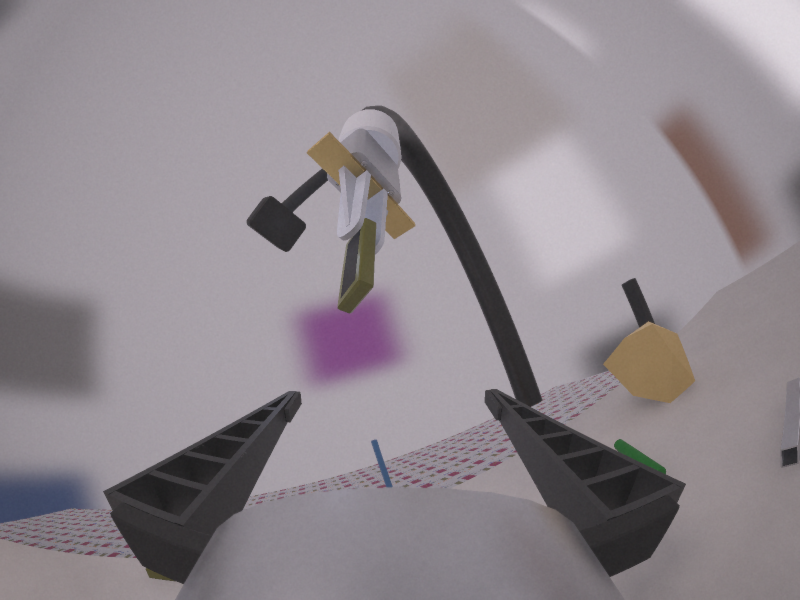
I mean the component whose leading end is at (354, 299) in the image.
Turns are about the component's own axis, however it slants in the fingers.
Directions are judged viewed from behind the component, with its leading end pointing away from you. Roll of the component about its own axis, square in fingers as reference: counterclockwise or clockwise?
Clockwise

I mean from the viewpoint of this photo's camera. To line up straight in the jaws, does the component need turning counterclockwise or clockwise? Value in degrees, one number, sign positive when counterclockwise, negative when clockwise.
-20
